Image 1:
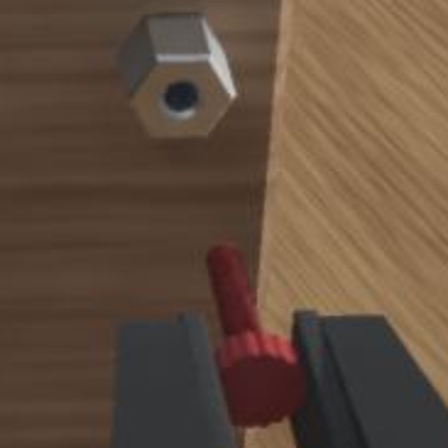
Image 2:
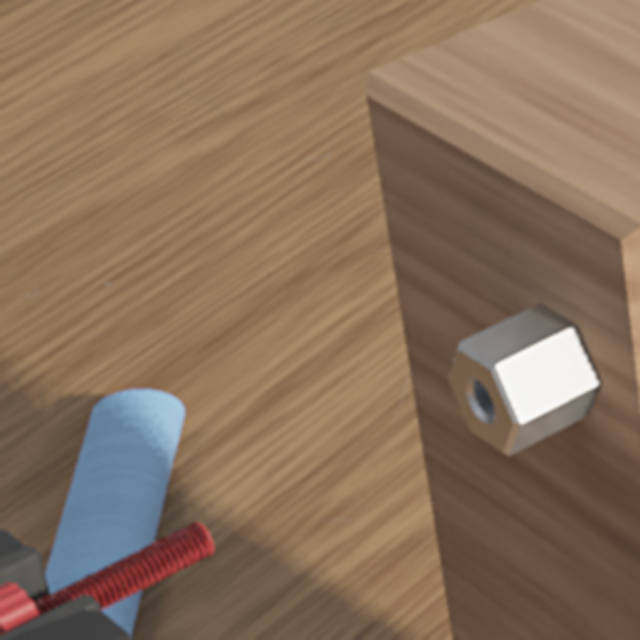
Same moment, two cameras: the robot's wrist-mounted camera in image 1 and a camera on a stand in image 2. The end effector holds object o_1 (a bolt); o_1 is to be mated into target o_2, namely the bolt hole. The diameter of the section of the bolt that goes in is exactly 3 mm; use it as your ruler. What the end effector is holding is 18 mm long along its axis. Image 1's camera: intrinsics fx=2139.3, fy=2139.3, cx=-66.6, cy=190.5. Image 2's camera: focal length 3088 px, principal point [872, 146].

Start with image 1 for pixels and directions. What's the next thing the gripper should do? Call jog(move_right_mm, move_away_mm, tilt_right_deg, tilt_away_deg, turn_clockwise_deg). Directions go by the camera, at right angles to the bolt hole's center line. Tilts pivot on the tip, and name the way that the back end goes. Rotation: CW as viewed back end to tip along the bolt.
jog(0.0, 0.1, 0, 0, 0)
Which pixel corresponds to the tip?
[222, 257]
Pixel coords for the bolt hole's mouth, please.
[181, 99]
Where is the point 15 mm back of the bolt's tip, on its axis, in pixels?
[252, 369]
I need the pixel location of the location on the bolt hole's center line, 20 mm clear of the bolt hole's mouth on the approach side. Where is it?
[212, 218]
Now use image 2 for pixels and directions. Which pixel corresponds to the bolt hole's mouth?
[480, 401]
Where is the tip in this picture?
[204, 537]
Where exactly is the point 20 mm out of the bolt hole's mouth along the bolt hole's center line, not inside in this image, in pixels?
[270, 505]
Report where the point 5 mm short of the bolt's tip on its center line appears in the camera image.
[147, 566]
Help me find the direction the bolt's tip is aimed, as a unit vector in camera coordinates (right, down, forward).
[0.74, -0.36, 0.56]
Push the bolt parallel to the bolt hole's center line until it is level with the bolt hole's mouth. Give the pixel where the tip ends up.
[480, 400]
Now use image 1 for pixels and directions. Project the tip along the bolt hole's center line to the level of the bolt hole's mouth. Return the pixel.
[181, 98]
